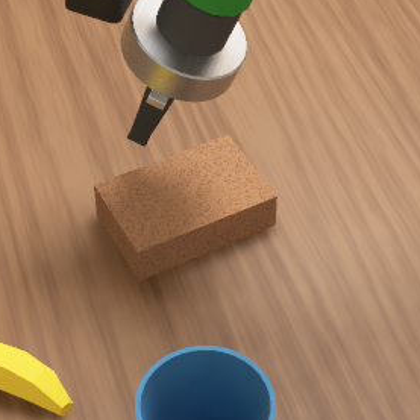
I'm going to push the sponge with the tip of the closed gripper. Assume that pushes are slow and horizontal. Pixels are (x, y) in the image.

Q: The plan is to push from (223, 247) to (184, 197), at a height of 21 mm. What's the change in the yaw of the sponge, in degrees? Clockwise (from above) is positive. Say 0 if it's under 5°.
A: 0
